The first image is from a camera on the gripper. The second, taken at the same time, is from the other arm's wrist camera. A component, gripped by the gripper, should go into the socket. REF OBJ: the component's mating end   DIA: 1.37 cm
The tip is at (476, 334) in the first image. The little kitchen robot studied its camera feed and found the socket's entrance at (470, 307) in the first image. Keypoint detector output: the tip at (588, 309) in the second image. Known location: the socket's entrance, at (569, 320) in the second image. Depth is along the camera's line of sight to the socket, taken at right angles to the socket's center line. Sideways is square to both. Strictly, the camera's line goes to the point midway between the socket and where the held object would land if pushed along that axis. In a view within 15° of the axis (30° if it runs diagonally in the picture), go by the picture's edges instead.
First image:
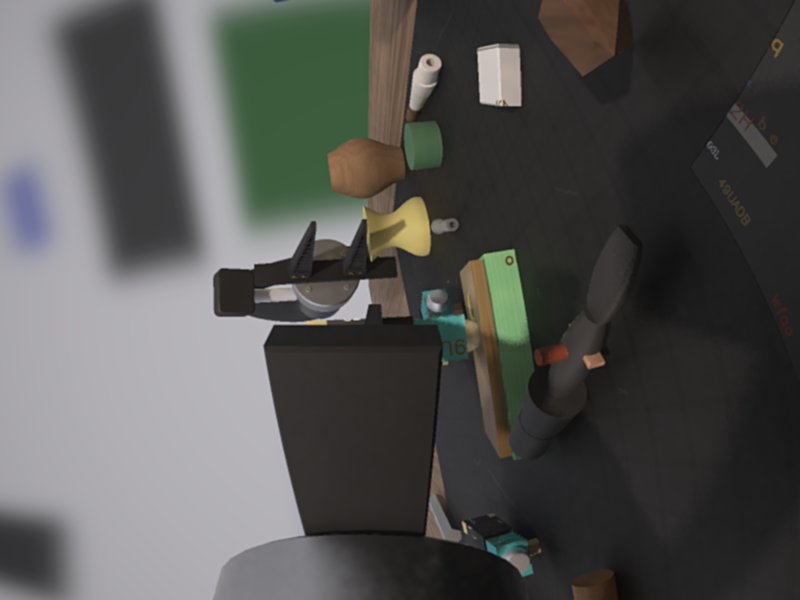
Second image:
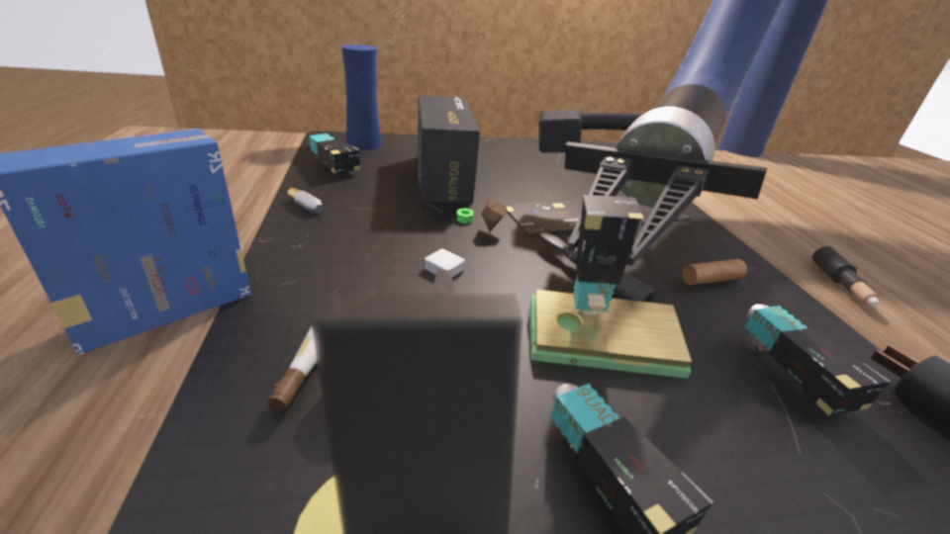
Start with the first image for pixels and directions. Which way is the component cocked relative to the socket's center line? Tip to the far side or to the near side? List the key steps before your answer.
If it were straight, the component would be seen about 83° from end-on
It's seen about 79° from end-on
Its rear end leans 83 - 79 = 4° to the near side, so its tip points to the far side
Answer: far side
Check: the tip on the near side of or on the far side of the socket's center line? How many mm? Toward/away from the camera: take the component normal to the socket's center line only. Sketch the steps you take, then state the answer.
The first image: tip at (476, 334), socket at (470, 307)
The second image: tip at (588, 309), socket at (569, 320)
Let g be the gap along the axis, d the offset away from the first image's camera, and s the offset downward in the first image
s ≈ 11.9 mm
In the first image it looks -0.6 mm out along the axis: 0.99 g + 0.12 d = -0.6
In the second image it looks 9.5 mm out along the axis: 0.69 g - 0.68 d + 0.23 s = 9.5
Solving: g = 0.5 mm, d = -9.4 mm
Answer: near side, 9.4 mm
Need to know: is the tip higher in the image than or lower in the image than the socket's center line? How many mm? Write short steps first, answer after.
Tip at (476, 334), socket at (470, 307)
Gap along the axis ≈ 0.6 mm
Pushed straight in, it lands at (478, 334)
Its miss has a component of 27.3 px toward the bottom of the picture
Scale that way ≈ 2.3 px/mm
Offset = 27.3 / 2.3 = 11.9 mm
Answer: lower, 11.9 mm
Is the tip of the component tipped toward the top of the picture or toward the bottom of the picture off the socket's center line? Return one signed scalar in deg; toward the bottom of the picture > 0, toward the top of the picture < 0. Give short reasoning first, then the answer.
Tip at (476, 334)
10 mm back along its center line: (453, 337)
If it were straight, that would be at (453, 338)
The difference has a component of 1.5 px toward the top of the picture
At about 2.37 px/mm, that's 1.5 / 2.37 = 0.6 mm
Its rear end leans asin(0.6 / 10) = 3° that way, so its tip points toward the bottom of the picture
Answer: 3
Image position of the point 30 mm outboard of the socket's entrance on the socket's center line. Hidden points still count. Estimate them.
(404, 319)
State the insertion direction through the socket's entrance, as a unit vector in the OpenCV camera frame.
[0.98, -0.17, -0.05]
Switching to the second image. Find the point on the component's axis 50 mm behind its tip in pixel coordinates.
(604, 238)
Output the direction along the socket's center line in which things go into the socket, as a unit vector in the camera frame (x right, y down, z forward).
[-0.07, 0.74, 0.67]
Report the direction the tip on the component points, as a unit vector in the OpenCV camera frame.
[-0.01, 0.79, 0.61]
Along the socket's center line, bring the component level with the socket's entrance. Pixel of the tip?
(588, 310)
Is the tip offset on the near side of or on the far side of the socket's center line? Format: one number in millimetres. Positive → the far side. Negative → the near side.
12.7
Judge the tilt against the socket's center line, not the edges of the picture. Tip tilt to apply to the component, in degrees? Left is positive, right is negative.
+5°
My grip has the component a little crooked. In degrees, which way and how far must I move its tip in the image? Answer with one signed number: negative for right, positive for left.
5°
